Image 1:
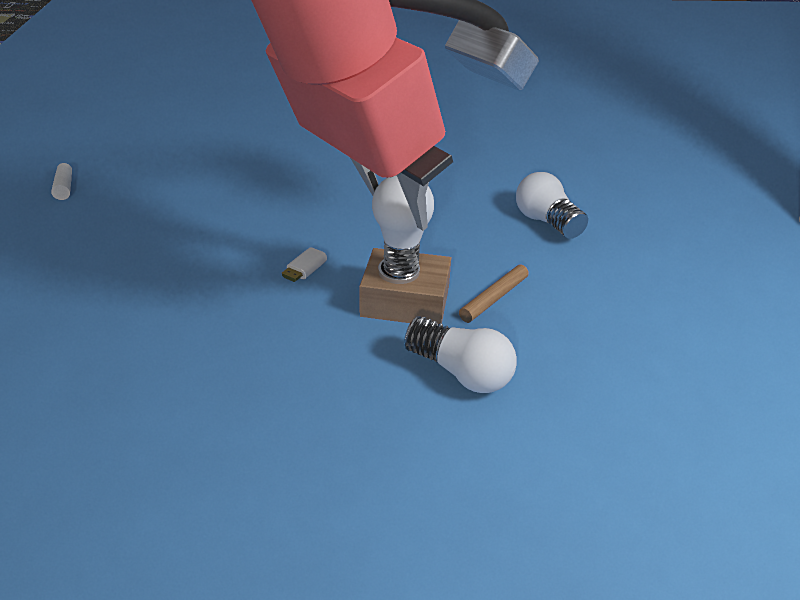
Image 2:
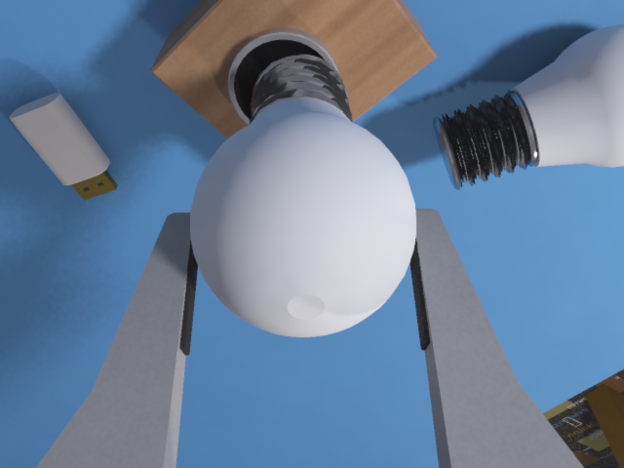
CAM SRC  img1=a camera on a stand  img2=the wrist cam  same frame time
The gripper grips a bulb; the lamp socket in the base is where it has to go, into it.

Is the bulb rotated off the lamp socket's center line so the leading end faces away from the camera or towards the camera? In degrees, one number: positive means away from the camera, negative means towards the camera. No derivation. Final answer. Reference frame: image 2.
0

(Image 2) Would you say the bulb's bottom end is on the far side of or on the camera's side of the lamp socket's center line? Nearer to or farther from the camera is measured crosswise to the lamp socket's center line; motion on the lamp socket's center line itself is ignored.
Far side

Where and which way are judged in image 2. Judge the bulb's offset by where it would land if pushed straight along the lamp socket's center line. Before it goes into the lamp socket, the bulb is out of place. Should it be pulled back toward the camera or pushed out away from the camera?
Pulled back

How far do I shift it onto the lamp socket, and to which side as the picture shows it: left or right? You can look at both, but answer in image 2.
4.3 mm to the left

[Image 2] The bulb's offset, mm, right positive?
4.3 mm
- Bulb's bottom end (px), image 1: [401, 267]
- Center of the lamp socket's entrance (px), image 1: [399, 267]
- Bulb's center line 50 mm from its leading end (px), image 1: [402, 208]
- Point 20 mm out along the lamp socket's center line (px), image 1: [399, 244]
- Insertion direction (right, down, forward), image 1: [-0.02, 0.78, 0.63]
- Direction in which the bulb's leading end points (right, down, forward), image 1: [-0.02, 0.78, 0.63]
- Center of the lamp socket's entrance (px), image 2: [284, 89]
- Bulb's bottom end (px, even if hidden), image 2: [300, 98]
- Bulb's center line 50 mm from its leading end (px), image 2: [303, 213]
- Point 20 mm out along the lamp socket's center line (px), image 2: [283, 125]
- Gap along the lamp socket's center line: 2.4 mm
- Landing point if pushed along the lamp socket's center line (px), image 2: [300, 94]
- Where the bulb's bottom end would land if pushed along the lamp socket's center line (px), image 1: [401, 270]
